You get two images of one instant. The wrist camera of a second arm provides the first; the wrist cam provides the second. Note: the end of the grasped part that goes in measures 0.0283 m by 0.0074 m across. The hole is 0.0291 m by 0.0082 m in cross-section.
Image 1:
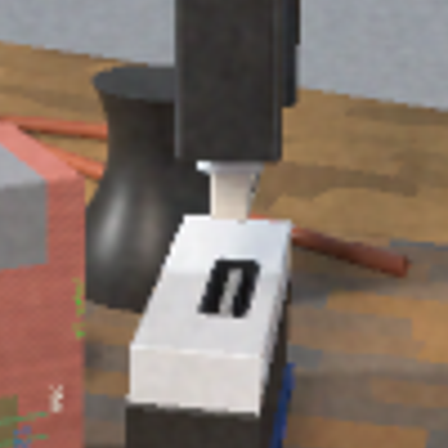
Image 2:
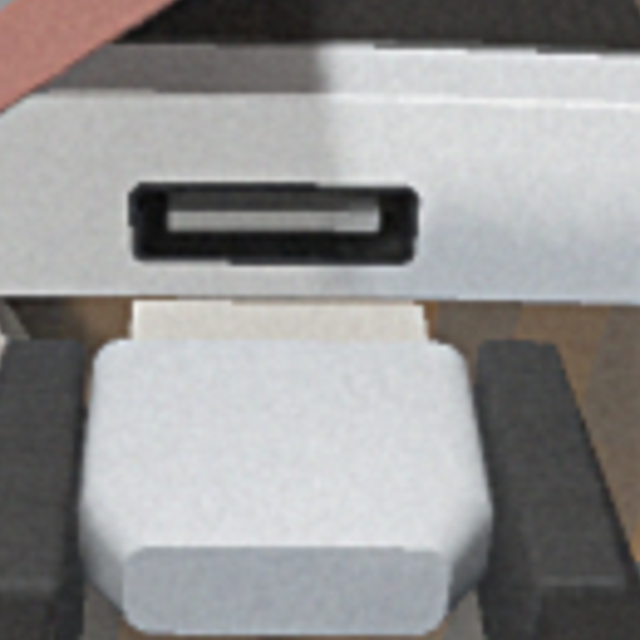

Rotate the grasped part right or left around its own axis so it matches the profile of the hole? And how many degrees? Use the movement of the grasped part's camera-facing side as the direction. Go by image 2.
0°
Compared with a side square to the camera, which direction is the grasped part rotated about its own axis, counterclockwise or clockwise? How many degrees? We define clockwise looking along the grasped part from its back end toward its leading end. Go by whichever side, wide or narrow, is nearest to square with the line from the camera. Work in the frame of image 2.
Clockwise, 3°
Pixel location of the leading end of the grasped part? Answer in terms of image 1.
[236, 197]
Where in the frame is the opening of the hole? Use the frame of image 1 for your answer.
[230, 286]
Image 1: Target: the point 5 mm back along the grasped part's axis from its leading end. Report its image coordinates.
[237, 174]
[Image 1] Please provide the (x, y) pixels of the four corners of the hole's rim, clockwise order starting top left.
[219, 260], [256, 263], [242, 315], [202, 312]
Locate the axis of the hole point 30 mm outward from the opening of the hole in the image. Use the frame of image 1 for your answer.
[236, 150]
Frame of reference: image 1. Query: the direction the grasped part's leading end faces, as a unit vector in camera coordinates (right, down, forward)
[-0.02, 0.96, 0.26]
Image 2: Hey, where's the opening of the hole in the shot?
[274, 224]
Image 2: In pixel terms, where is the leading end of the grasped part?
[277, 332]
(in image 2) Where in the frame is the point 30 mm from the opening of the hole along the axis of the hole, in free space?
[280, 390]
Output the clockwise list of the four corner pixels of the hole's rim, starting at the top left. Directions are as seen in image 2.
[138, 190], [410, 193], [405, 258], [140, 255]
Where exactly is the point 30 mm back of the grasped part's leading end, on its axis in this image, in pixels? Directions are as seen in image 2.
[284, 532]
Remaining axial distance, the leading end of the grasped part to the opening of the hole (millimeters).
20.0 mm
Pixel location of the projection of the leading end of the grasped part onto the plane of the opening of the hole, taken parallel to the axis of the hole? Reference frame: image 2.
[273, 227]
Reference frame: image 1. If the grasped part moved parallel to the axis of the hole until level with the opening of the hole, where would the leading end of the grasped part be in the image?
[232, 286]
